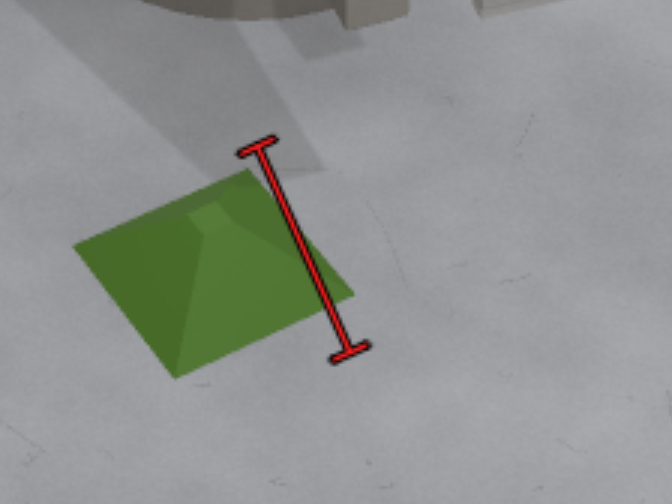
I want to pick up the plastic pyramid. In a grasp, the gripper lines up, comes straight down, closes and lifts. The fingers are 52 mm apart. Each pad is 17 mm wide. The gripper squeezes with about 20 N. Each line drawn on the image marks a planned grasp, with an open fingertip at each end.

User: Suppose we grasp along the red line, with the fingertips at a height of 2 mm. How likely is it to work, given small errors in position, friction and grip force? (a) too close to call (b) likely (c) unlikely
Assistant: c
